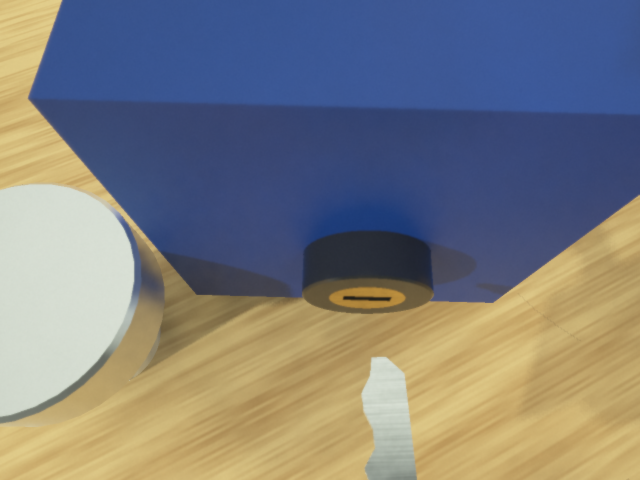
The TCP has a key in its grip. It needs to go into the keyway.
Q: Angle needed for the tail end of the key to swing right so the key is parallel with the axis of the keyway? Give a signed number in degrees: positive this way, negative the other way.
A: -4
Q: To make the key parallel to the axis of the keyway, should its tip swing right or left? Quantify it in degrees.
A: 4° right
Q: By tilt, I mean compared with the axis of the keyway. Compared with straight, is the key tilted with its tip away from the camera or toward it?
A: It's tilted with its tip away from the camera.
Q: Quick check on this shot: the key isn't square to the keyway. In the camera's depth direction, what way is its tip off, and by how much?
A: Away from the camera, 3°
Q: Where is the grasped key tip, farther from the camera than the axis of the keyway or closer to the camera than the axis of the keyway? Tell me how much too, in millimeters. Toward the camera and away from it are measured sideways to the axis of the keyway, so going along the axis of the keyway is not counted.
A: 0 mm
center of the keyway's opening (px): (366, 298)
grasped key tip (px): (378, 358)
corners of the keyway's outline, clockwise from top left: (343, 295), (392, 297), (389, 301), (342, 299)
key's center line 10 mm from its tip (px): (384, 418)
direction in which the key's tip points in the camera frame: [-0.04, -0.89, 0.45]
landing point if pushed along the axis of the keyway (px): (376, 298)
